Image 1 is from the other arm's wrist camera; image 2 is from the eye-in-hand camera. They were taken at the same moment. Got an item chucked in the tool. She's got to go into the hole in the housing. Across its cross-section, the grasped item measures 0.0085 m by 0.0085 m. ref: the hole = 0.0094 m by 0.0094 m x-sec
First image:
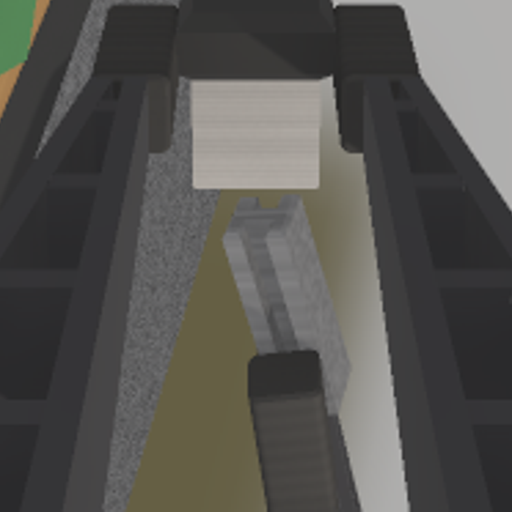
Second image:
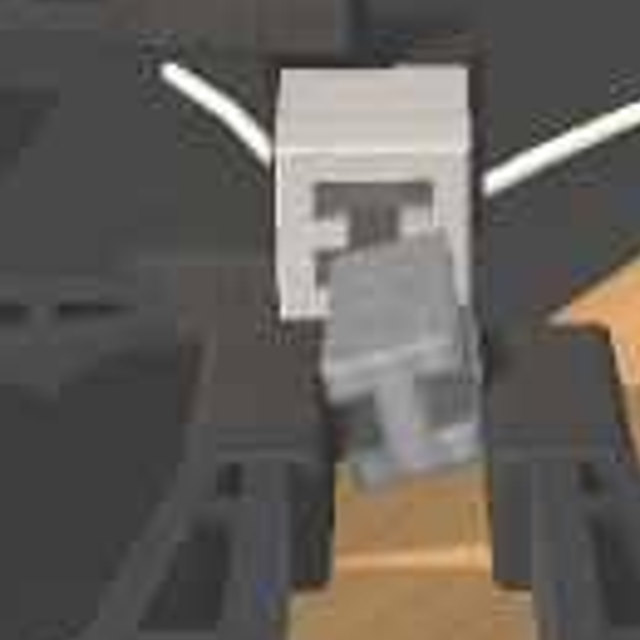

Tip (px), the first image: [260, 213]
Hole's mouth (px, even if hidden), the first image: [256, 155]
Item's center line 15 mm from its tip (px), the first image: [289, 305]
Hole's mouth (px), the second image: [373, 235]
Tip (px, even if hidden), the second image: [405, 294]
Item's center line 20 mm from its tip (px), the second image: [404, 370]
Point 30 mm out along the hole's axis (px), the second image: [369, 445]
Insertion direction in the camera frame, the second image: [0.02, -0.39, 0.92]
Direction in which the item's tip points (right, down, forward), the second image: [0.03, -0.14, 0.99]
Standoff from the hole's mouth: 10 mm
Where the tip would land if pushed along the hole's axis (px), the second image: [405, 228]
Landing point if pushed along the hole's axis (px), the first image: [260, 144]
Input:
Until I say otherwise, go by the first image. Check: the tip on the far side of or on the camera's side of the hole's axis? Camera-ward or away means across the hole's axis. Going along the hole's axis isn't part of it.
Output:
Far side
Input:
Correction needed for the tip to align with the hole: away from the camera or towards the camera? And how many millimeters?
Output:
2 mm towards
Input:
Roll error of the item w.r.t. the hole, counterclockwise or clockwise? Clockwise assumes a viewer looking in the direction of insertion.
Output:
Counterclockwise
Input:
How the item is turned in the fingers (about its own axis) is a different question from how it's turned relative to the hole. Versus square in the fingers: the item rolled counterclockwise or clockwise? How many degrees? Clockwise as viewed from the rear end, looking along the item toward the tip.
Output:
16° counterclockwise
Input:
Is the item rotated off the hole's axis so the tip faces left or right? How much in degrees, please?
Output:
15° left
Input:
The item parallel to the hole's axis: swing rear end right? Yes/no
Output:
No
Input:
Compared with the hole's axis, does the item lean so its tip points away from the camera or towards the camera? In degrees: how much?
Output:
0°
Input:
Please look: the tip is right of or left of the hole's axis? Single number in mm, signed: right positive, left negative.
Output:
1
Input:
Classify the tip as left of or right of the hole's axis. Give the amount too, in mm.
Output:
1 mm right
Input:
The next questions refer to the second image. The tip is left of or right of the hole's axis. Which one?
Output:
Right
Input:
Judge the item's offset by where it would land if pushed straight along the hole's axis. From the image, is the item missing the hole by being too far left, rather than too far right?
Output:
No
